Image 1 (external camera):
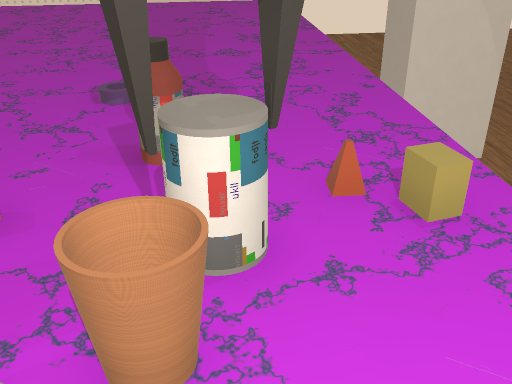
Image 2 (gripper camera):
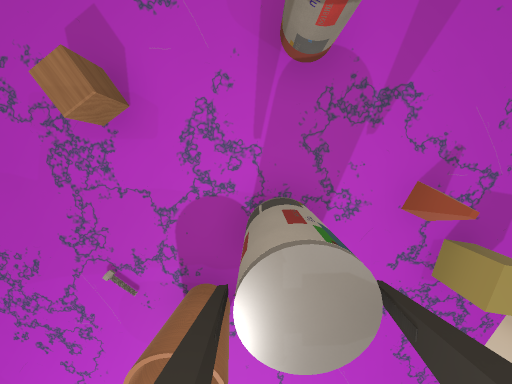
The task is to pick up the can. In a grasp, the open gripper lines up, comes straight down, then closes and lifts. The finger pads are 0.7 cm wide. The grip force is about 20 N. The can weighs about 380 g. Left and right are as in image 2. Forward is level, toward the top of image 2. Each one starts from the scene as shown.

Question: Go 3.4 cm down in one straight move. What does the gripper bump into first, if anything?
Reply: Nothing

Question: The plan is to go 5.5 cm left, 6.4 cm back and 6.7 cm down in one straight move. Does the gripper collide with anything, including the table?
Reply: Yes

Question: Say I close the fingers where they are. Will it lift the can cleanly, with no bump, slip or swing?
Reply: Yes.

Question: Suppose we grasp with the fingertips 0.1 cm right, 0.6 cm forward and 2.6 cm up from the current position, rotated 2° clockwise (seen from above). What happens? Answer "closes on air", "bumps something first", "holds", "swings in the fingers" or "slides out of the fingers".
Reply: closes on air

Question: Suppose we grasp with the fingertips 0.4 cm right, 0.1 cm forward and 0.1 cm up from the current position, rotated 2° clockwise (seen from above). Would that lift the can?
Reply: Yes

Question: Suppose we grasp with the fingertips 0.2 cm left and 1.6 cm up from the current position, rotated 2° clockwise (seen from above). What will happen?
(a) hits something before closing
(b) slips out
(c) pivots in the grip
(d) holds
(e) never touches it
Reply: d

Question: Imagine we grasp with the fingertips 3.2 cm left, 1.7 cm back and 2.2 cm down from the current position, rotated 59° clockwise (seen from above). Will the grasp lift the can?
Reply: No.

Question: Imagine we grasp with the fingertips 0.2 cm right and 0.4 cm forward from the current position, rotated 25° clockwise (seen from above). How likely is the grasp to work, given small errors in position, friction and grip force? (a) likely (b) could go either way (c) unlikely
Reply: a

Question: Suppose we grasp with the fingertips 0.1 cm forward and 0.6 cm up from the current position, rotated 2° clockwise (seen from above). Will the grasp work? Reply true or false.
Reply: true

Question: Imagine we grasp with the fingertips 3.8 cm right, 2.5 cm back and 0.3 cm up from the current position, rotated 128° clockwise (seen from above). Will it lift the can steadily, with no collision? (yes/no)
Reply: no
